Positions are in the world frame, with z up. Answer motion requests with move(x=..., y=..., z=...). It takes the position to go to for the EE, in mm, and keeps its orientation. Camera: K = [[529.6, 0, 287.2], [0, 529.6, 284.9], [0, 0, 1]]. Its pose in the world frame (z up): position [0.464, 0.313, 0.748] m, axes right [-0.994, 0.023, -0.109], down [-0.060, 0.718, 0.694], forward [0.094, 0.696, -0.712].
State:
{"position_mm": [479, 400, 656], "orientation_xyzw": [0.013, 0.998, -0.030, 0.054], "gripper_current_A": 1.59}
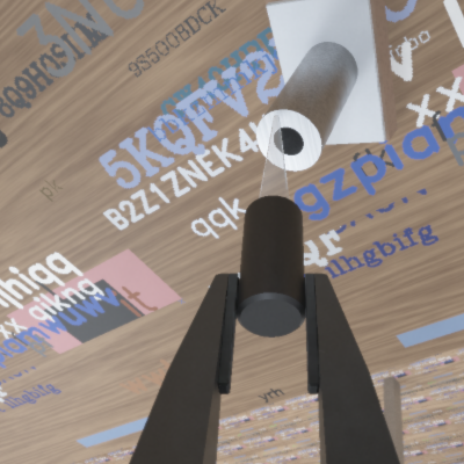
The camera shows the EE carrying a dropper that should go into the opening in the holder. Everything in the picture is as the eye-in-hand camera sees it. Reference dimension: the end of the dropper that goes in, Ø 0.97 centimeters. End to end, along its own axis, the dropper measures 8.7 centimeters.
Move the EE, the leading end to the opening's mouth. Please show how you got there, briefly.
Now at [479, 400, 656]
Move by [-4, 10, -2]
x: 479 - 4 = 475
y: 400 + 10 = 410
z: 656 - 2 = 654
So: move(x=475, y=410, z=654)
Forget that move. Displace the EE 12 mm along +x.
move(x=491, y=400, z=656)
